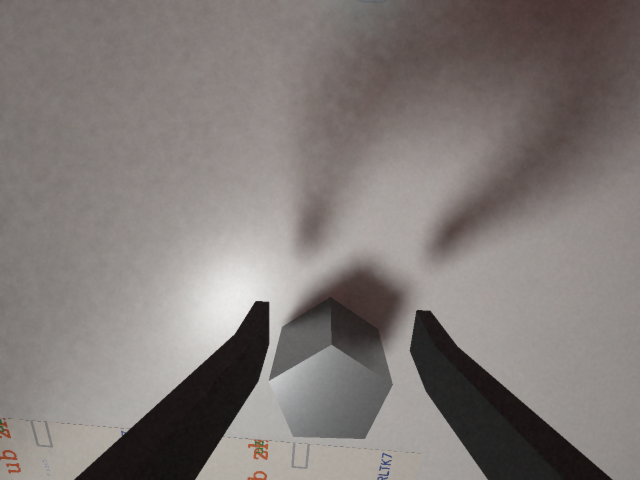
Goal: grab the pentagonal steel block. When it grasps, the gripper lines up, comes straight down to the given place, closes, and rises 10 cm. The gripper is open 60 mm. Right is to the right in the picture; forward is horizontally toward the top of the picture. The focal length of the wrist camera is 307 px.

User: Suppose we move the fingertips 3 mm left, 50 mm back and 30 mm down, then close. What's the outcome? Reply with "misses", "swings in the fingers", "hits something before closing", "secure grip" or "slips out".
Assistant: secure grip

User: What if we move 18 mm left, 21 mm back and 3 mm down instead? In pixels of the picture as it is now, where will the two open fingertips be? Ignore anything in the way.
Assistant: (234, 359) and (367, 367)
